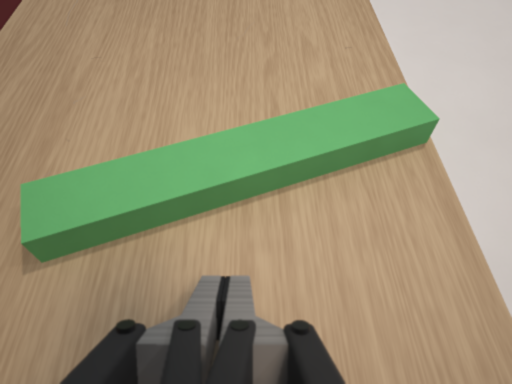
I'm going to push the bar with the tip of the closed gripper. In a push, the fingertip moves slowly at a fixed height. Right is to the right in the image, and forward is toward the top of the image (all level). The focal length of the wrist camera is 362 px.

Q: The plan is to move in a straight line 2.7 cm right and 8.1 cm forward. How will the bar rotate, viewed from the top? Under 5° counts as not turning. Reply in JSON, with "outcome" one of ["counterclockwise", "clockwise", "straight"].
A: {"outcome": "counterclockwise"}

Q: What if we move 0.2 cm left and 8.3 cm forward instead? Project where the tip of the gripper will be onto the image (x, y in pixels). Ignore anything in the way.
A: [230, 130]

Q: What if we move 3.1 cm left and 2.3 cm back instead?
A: [125, 363]
